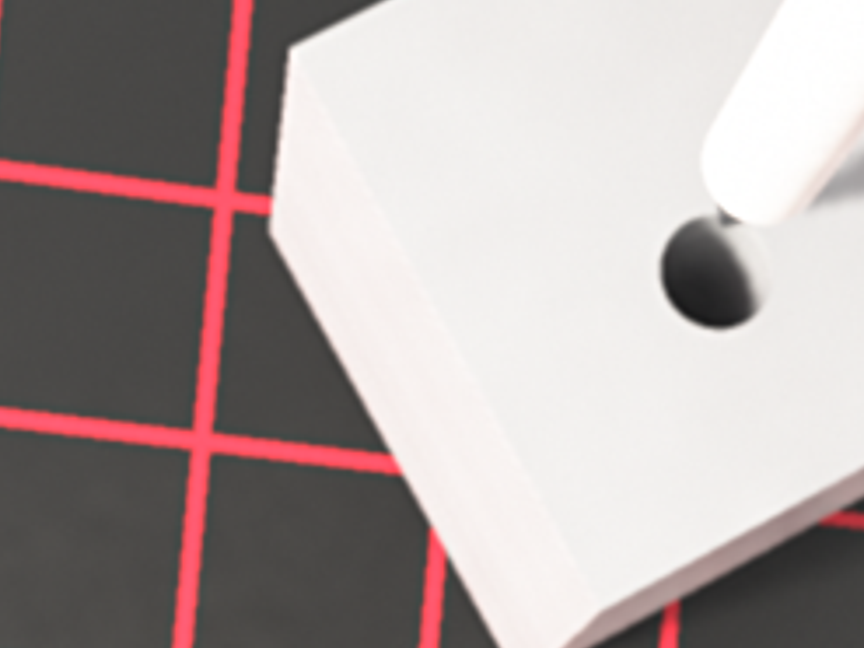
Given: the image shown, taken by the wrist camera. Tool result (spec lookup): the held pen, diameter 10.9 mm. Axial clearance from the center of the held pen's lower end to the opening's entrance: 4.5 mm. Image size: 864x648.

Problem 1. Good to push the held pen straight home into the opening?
No. Tilt the held pen's rear end 2° right and 3° up in the image, pivoting on its leading end. Shift the held pen 3.8 mm down in the image. Then push it straight in.
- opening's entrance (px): (716, 272)
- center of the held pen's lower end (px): (724, 221)
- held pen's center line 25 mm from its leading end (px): (773, 148)
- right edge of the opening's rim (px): (773, 275)
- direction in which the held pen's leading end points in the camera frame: [-0.11, -0.03, 0.99]
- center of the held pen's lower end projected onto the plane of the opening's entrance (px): (715, 235)
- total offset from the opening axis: 3.8 mm
